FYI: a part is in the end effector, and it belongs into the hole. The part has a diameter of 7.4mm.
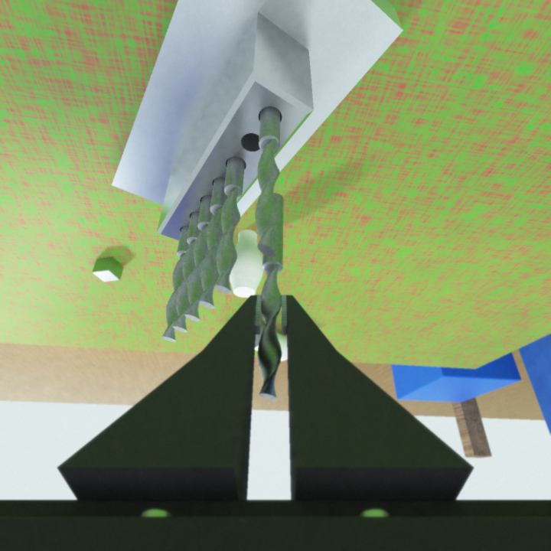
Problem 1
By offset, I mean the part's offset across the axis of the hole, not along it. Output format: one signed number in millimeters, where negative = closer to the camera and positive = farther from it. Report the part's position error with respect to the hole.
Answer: 16

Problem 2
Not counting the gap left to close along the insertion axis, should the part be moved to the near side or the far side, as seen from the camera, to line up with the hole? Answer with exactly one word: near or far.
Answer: near

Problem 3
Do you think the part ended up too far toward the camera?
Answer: No

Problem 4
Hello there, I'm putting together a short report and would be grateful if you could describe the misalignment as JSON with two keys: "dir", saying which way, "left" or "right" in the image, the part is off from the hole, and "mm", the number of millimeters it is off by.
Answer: {"dir": "right", "mm": 10}

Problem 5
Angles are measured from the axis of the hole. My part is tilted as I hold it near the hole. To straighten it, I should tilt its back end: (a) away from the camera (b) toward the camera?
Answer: a

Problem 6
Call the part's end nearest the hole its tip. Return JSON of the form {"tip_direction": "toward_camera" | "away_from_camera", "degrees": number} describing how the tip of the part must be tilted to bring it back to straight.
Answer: {"tip_direction": "toward_camera", "degrees": 4}

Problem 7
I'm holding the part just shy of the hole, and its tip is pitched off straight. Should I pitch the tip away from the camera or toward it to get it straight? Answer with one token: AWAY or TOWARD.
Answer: TOWARD
